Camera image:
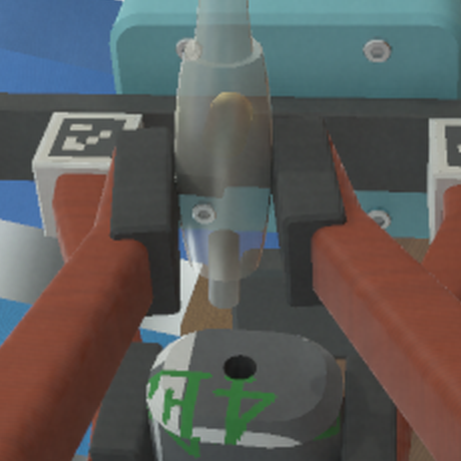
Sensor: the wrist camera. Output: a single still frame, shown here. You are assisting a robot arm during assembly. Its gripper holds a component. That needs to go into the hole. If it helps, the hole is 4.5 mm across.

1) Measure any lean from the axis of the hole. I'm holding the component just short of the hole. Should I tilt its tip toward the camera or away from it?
Away from the camera.
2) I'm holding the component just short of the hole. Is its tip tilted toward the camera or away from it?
Toward the camera.
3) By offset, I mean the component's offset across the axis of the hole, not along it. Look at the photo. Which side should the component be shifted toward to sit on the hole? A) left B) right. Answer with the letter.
B
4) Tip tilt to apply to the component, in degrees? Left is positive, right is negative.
-3.6°
